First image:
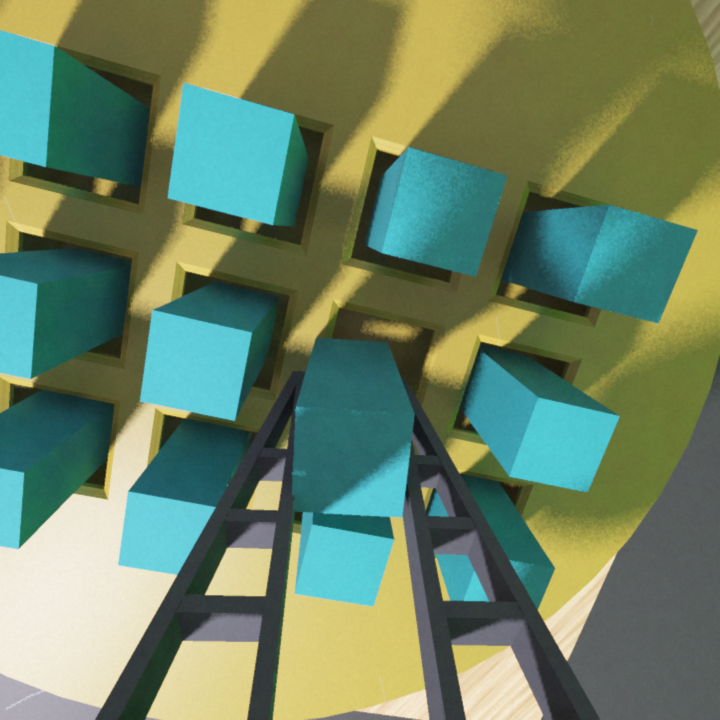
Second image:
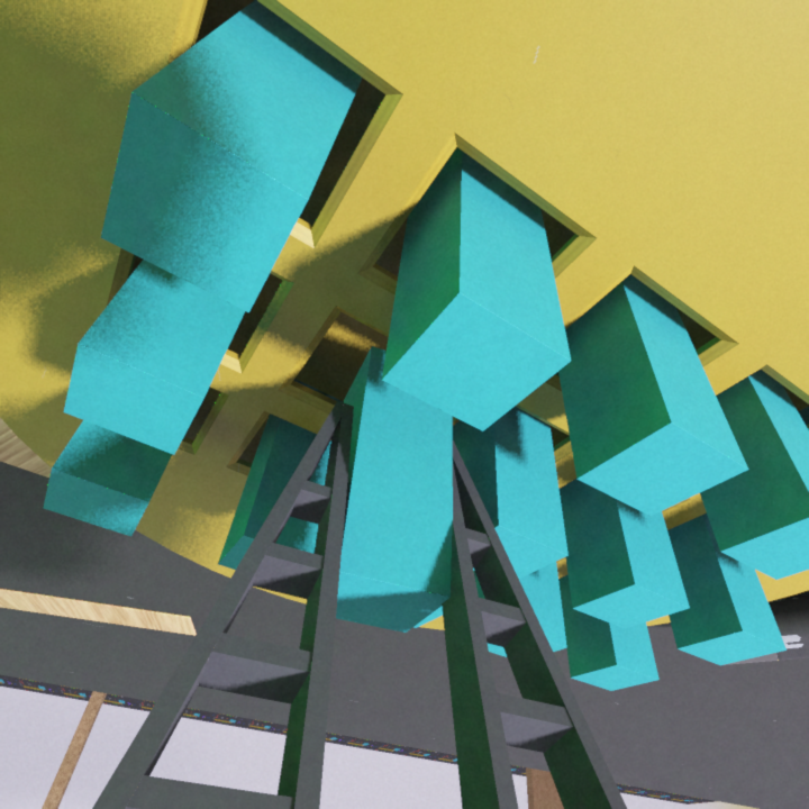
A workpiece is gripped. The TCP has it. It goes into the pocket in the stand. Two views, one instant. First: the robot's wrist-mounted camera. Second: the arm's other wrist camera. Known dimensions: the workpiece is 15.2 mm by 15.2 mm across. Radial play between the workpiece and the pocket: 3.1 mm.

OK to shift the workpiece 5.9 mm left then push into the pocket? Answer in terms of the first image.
No. That move goes the wrong way. Turn the workpiece 9° clockwise, as seen from its rear end. Move the workpiece 5.9 mm right. Then guide it straight in.
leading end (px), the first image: (349, 374)
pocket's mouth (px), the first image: (375, 367)
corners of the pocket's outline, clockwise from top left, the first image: (339, 308), (436, 331), (409, 422), (316, 402)
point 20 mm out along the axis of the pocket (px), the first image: (385, 400)
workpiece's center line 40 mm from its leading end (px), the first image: (351, 463)
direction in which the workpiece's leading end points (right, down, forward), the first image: [-0.03, -0.26, 0.96]
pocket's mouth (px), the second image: (364, 381)
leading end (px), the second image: (396, 387)
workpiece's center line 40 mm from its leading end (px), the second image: (375, 604)
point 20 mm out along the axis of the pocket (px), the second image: (347, 470)
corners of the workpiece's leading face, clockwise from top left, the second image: (371, 345), (451, 373), (416, 423), (344, 399)
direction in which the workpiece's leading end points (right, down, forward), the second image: [0.06, -0.74, 0.67]
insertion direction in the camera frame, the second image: [0.08, -0.73, 0.68]
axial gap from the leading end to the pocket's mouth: 0.4 mm
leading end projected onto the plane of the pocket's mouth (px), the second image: (396, 385)
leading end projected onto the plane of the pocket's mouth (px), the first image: (349, 373)
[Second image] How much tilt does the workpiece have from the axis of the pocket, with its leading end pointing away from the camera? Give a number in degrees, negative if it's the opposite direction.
-1
